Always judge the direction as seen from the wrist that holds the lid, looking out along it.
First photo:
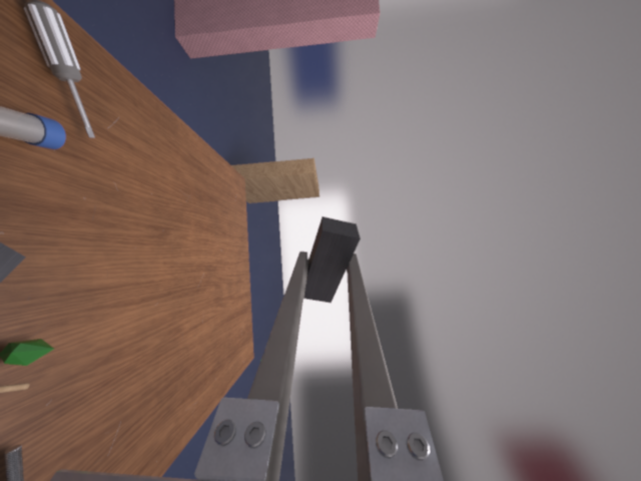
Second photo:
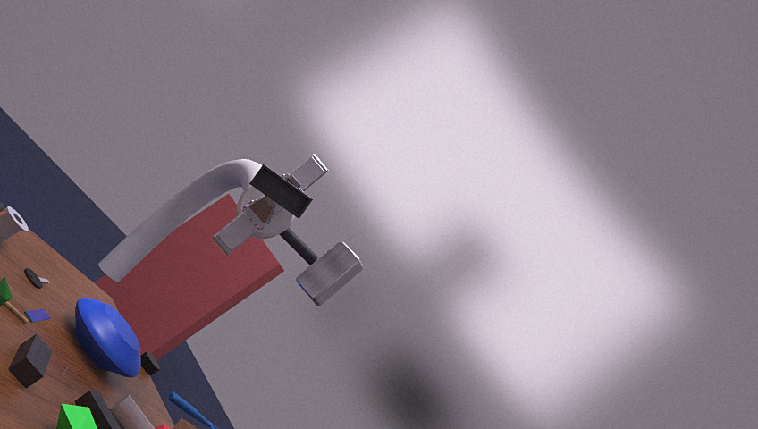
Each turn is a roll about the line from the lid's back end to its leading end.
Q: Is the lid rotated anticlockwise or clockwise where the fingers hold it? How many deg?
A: 14 degrees clockwise
